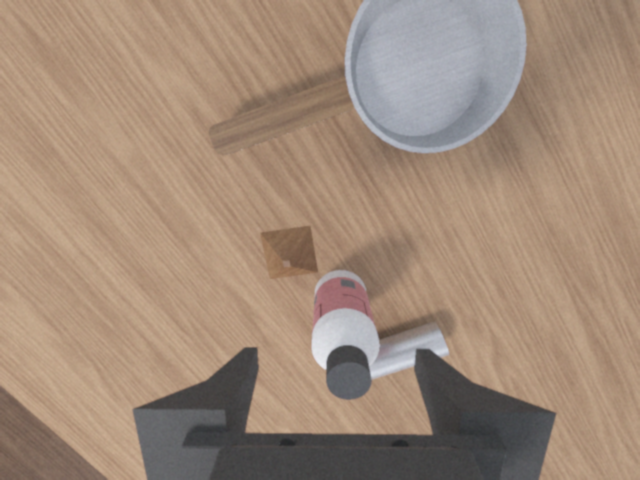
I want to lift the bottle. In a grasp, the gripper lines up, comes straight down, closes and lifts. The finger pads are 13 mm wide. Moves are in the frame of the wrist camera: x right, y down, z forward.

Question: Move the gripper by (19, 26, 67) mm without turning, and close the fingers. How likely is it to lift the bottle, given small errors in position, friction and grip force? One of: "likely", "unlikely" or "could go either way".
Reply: likely

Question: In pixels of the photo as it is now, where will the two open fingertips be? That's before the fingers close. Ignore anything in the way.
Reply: (305, 361) and (416, 362)
